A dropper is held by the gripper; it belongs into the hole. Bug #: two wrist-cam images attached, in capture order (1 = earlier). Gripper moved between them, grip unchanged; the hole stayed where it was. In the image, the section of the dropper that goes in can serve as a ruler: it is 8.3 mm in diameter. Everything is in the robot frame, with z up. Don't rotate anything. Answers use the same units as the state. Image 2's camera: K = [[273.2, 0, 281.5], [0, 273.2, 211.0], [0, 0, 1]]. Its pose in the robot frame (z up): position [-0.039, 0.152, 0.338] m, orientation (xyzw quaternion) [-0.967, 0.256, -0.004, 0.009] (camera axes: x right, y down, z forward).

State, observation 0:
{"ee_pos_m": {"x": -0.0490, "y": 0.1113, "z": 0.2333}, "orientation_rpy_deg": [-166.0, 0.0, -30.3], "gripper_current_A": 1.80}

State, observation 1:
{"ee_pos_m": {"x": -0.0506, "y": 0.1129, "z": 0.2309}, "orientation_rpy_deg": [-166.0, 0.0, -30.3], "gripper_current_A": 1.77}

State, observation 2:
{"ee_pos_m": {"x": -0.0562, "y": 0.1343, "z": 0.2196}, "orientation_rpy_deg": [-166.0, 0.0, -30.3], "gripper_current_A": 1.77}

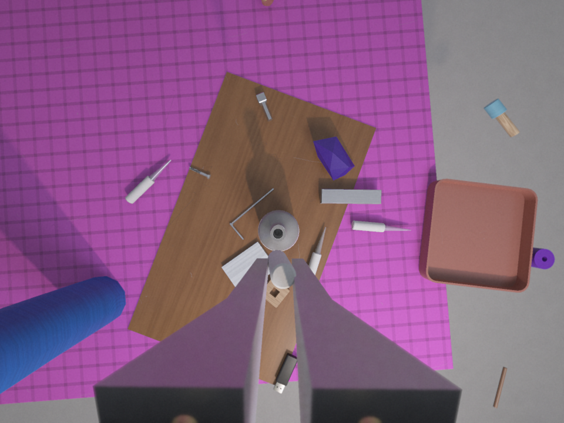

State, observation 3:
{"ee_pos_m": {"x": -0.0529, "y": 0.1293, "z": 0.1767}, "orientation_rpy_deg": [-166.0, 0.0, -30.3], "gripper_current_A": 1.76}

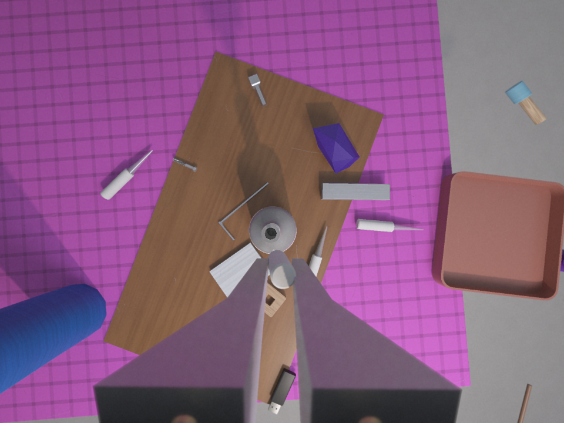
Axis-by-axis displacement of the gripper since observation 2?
{"x": 0.0033, "y": -0.0050, "z": -0.0429}

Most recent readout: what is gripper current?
1.76 A

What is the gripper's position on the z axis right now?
0.1767

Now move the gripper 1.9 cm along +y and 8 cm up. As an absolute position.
{"x": -0.0529, "y": 0.1483, "z": 0.2567}
